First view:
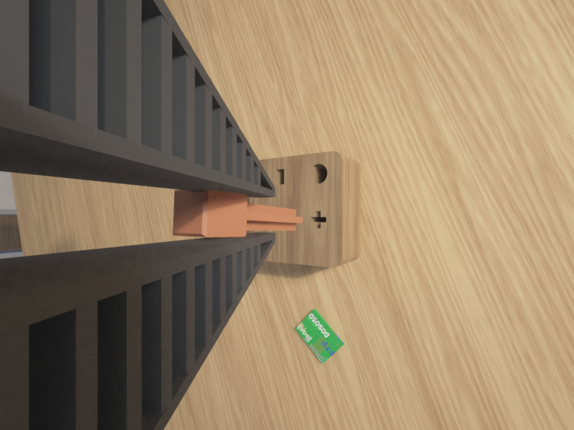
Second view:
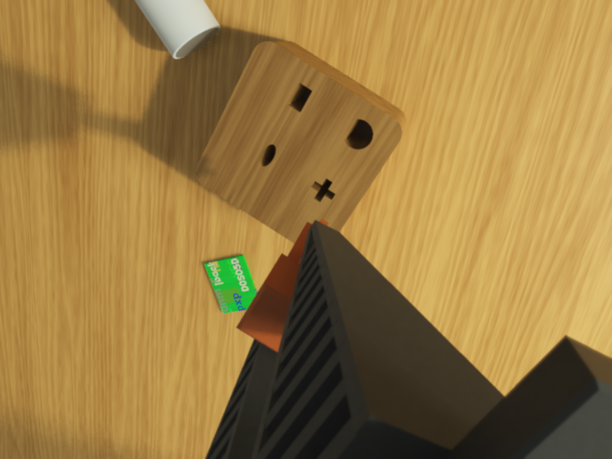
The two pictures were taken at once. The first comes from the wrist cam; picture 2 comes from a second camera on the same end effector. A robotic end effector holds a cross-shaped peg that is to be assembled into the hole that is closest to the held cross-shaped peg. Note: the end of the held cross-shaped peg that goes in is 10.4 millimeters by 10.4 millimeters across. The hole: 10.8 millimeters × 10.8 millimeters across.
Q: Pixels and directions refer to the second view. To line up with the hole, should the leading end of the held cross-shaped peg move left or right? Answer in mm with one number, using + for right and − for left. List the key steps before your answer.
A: Tip at (318, 231), hole at (323, 190)
Gap along the axis ≈ 42.1 mm
Pushed straight in, it lands at (337, 198)
Its miss has a component of 14.8 px right
Scale that way ≈ 2.27 px/mm
Offset = 14.8 / 2.27 = 6.5 mm
So: -6.5

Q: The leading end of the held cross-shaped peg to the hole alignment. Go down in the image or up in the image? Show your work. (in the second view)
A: Tip at (318, 231), hole at (323, 190)
Gap along the axis ≈ 42.1 mm
Pushed straight in, it lands at (337, 198)
Its miss has a component of 7.5 px down in the image
Scale that way ≈ 2.21 px/mm
Offset = 7.5 / 2.21 = 3.4 mm
So: up

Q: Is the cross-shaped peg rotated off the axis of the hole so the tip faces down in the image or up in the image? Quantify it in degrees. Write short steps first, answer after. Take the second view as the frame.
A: Tip at (318, 231)
50 mm back along its center line: (290, 291)
If it were straight, that would be at (280, 294)
The difference has a component of 4.1 px up in the image
At about 3.33 px/mm, that's 4.1 / 3.33 = 1.2 mm
Its back end leans asin(1.2 / 50) = 1° that way, so its tip points down in the image
So: down, 1 deg
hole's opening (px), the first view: (318, 219)
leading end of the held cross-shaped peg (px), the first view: (293, 220)
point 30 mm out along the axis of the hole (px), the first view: (293, 220)
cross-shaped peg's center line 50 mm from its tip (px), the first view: (226, 215)
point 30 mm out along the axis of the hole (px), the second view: (307, 211)
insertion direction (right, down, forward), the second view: [0.22, -0.33, 0.92]
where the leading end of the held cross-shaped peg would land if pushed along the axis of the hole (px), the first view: (329, 219)
